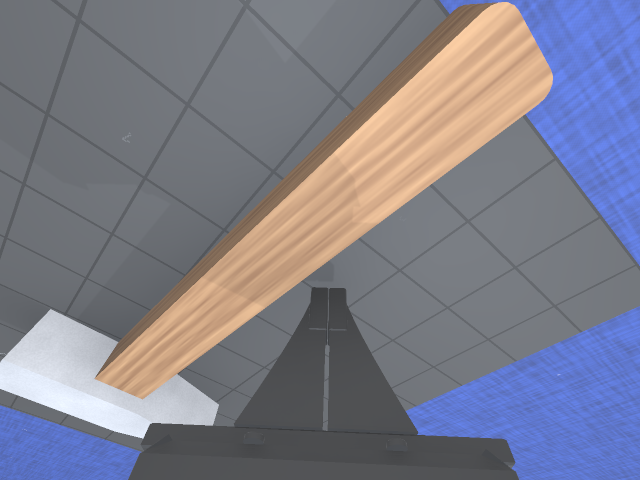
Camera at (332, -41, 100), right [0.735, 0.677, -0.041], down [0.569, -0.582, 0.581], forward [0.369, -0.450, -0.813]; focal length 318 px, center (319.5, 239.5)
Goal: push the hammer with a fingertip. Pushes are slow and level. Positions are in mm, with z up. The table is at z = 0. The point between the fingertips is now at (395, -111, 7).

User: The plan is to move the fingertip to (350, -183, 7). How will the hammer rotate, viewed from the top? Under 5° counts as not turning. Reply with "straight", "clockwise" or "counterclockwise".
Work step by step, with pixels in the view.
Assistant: The push goes from (328, 295) to (149, 325).
In the view, it goes mostly left.
The center of mass is at (120, 373). Projected to the push's height, it's at (126, 362).
The push's line passes above the center of mass.
Pushing left, above the center of mass, turns it counterclockwise.
Answer: counterclockwise
